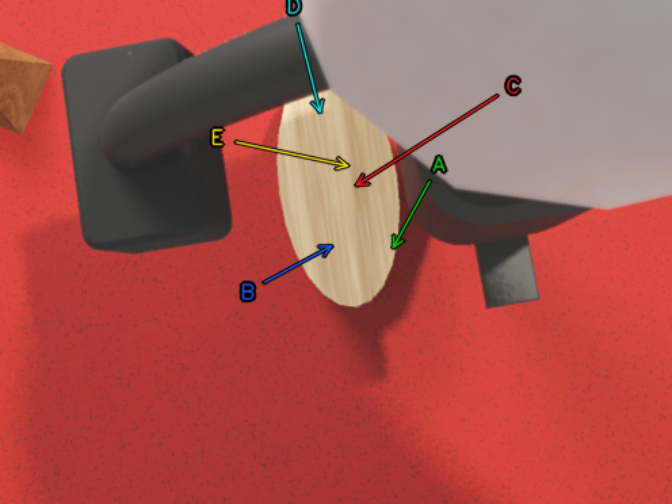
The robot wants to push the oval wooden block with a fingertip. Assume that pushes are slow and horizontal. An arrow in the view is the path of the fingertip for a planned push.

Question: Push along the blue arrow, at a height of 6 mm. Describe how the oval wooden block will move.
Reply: It slides, and turns counterclockwise by about 15° (seen from above).
